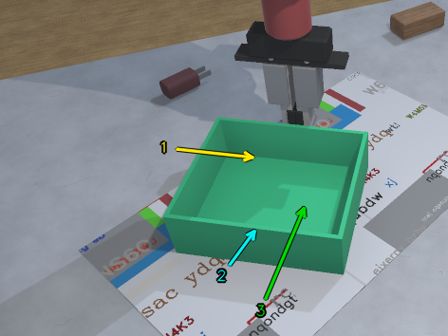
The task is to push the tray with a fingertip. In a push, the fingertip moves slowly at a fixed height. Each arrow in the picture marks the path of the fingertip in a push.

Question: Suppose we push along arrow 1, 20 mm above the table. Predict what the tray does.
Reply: It slides, and turns clockwise by about 15° (seen from above).
